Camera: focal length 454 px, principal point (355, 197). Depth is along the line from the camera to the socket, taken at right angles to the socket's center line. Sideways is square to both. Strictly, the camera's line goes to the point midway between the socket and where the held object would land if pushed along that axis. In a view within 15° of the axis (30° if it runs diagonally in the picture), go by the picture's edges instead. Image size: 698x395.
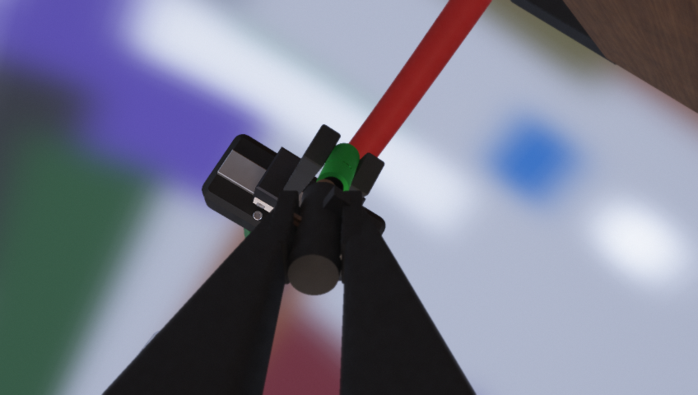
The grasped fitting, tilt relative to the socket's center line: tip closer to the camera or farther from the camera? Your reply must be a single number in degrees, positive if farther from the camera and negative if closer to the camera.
4
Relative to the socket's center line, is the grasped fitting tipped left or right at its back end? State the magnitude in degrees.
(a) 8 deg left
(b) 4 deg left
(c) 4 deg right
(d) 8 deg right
d
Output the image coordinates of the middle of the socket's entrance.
(332, 187)
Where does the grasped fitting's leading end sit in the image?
(324, 188)
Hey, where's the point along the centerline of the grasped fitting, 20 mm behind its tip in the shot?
(320, 223)
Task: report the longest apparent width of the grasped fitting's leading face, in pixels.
23
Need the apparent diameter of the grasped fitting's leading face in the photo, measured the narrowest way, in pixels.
20
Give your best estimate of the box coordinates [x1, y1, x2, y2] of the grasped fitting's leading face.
[313, 178, 335, 198]
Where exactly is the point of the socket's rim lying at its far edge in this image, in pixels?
(327, 196)
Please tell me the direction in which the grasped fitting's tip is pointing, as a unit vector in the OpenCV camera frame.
[0.00, -0.48, 0.88]
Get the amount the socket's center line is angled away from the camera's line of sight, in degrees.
30
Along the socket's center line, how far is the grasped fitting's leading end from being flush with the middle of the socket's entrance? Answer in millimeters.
2 mm
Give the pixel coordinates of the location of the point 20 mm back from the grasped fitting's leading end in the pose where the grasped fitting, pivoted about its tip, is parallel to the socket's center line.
(308, 223)
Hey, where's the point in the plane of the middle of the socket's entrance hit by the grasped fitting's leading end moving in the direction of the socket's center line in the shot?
(326, 185)
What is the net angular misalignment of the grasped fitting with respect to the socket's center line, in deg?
9
